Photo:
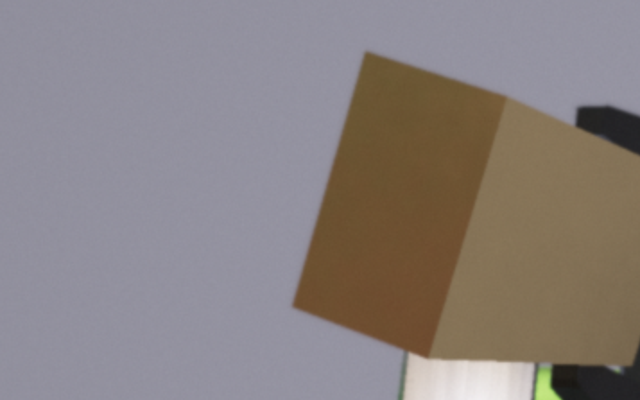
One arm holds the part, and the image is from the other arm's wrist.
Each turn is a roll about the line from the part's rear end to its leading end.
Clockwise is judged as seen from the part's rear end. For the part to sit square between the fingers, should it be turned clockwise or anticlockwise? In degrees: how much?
18 degrees clockwise

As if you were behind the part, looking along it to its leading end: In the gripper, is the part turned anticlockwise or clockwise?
anticlockwise

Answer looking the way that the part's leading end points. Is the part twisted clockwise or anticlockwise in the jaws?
anticlockwise
